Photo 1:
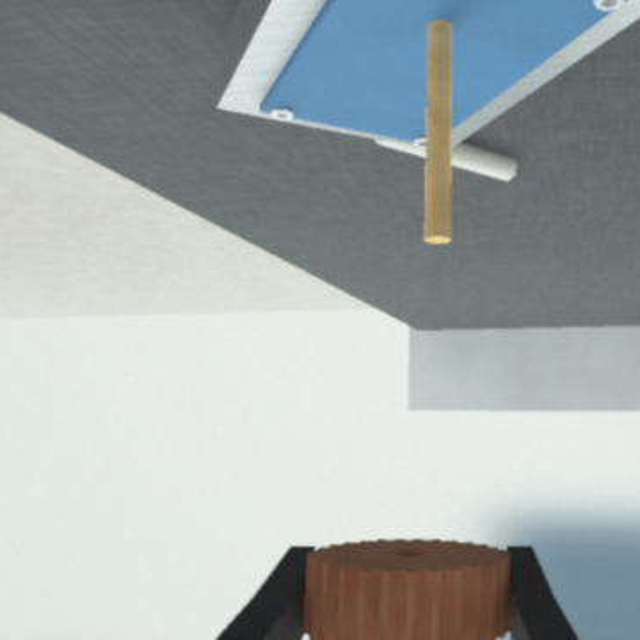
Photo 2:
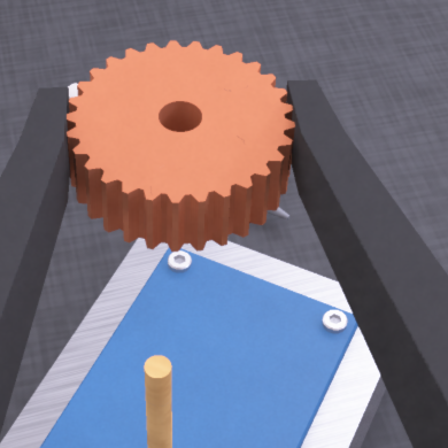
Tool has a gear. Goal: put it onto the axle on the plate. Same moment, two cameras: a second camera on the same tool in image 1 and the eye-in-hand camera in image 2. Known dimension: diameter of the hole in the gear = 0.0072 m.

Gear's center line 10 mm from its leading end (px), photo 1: [408, 613]
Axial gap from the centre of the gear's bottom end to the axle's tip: 0.0601 m
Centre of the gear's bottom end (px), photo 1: [409, 552]
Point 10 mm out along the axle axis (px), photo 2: [157, 338]
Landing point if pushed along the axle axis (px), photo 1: [415, 239]
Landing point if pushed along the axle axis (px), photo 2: [180, 366]
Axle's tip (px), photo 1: [437, 240]
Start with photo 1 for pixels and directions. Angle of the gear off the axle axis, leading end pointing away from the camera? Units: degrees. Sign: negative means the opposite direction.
+1
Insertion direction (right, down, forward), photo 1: [0.00, -0.96, 0.28]
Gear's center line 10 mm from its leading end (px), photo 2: [180, 124]
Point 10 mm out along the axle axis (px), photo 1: [437, 287]
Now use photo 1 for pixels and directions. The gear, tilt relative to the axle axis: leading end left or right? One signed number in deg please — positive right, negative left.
+1
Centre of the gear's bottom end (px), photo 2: [179, 166]
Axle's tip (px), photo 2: [157, 366]
